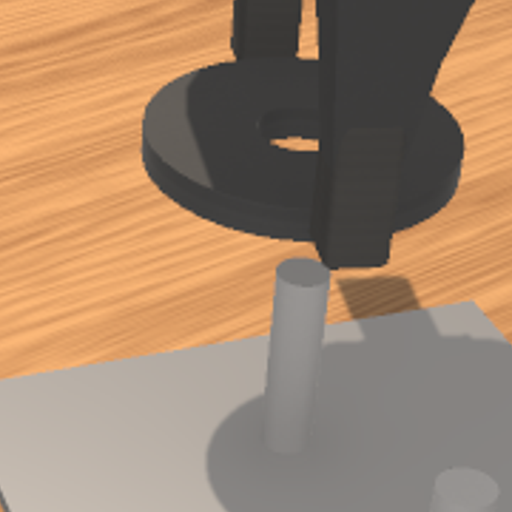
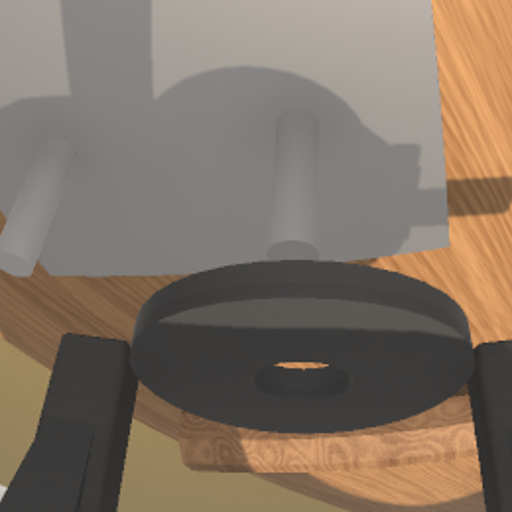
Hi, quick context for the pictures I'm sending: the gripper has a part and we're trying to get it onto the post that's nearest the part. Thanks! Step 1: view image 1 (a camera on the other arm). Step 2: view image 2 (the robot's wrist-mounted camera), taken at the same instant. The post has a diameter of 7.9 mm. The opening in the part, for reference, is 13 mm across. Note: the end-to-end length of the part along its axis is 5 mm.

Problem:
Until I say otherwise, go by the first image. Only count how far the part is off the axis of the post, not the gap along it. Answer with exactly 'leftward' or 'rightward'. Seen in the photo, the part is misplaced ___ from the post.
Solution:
leftward
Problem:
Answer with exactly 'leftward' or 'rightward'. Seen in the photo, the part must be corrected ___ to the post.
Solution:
rightward
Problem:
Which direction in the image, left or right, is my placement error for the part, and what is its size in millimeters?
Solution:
Left, 2.1 mm
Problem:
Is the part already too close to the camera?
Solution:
No
